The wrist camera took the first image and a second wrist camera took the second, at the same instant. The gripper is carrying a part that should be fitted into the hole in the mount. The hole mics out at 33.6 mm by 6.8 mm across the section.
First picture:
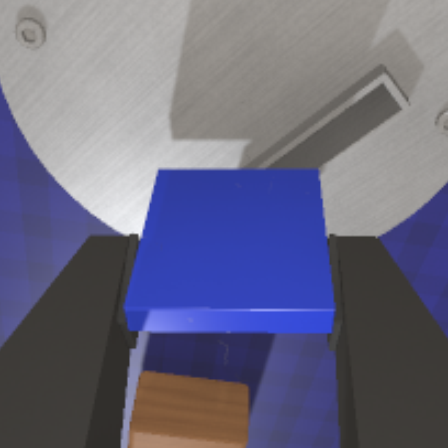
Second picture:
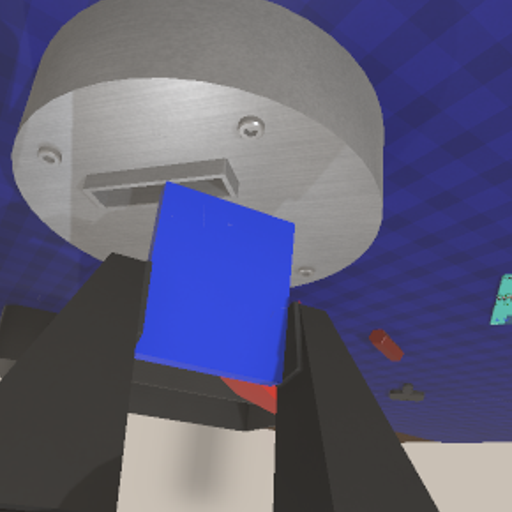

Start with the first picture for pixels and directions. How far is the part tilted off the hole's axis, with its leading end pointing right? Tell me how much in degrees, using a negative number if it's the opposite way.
0

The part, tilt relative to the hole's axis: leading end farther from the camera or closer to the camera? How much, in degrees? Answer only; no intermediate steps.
0°

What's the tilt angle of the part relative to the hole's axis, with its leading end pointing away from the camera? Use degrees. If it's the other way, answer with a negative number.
0

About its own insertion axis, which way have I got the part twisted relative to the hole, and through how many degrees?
Clockwise, through 41 degrees.

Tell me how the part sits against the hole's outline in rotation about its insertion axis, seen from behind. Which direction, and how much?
Clockwise, 41 degrees

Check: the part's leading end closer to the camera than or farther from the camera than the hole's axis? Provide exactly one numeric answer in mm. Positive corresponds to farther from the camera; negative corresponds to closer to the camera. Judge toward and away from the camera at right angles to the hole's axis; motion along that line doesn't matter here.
5.4

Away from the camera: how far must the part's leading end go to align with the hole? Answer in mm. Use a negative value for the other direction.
-5.4

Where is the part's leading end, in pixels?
[238, 179]

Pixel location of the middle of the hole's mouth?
[319, 149]

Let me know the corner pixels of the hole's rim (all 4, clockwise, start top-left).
[243, 185], [382, 83], [402, 109], [264, 206]

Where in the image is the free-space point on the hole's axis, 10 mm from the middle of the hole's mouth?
[322, 177]

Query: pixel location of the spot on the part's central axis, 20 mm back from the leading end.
[234, 242]

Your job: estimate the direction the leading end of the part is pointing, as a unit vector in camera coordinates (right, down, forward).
[0.03, -0.68, 0.73]

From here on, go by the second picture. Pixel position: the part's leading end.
[229, 207]

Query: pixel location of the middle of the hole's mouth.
[158, 194]

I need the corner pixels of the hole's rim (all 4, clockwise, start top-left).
[90, 192], [220, 178], [230, 196], [105, 207]

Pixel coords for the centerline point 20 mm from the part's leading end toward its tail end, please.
[219, 285]

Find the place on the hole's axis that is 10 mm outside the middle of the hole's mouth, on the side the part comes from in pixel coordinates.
[151, 231]

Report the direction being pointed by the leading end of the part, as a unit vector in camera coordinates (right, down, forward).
[0.12, -0.94, 0.33]

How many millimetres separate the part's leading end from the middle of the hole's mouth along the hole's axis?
1.4 mm

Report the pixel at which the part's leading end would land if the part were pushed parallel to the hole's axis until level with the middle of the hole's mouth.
[230, 202]

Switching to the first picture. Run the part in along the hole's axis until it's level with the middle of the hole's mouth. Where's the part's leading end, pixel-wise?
[238, 176]
